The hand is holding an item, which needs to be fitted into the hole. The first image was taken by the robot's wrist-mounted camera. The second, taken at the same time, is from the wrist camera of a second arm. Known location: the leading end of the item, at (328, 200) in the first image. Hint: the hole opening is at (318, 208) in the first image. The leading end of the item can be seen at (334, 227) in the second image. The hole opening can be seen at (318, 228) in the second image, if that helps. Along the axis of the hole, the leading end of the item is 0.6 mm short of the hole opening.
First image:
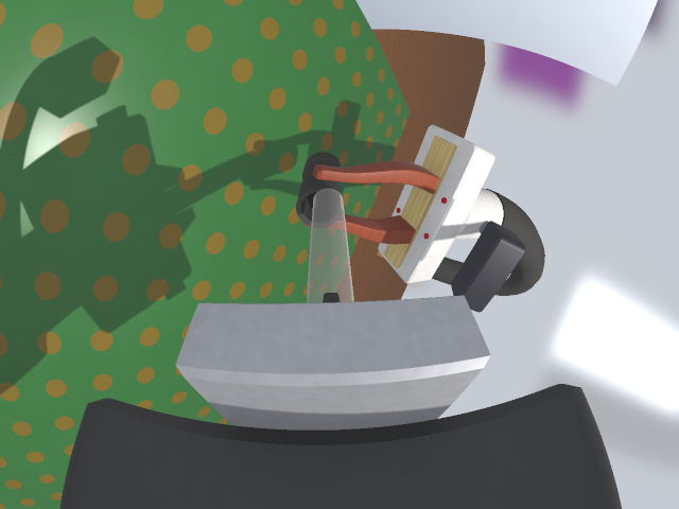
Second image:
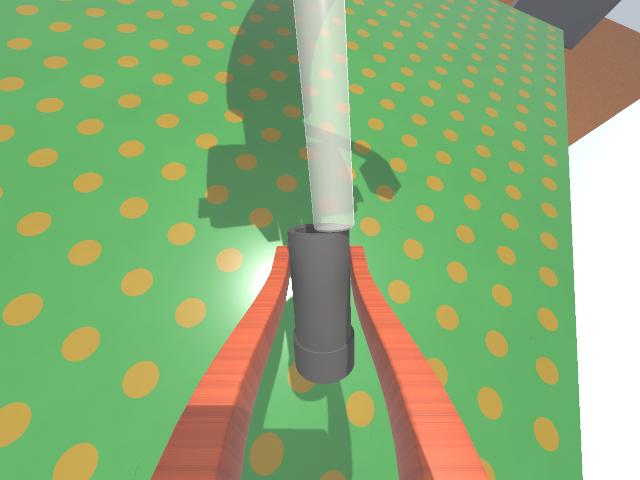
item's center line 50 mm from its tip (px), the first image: (329, 256)
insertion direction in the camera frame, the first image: [-0.01, -0.62, 0.79]
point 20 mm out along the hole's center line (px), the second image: (315, 182)
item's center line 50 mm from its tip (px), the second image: (325, 97)
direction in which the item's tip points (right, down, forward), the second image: [0.08, 0.96, 0.27]
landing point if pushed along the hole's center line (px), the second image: (334, 229)
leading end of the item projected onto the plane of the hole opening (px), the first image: (328, 200)
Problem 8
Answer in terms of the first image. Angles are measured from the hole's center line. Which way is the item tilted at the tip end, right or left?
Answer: Left
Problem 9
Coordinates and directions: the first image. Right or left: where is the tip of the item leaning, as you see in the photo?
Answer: left
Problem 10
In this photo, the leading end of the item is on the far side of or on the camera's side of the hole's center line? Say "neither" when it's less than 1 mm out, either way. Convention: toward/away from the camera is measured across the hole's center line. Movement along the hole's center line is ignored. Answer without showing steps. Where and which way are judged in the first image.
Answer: camera's side
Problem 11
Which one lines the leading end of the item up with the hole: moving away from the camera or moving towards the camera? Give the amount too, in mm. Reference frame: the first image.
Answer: away, 6.1 mm
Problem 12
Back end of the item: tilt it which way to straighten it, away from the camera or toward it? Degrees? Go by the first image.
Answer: Toward the camera, 2°
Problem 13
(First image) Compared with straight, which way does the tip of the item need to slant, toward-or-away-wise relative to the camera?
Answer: Away from the camera
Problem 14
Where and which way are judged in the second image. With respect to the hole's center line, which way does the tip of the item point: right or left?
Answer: right
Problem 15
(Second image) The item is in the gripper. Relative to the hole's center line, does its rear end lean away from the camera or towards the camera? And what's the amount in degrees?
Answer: towards, 2°
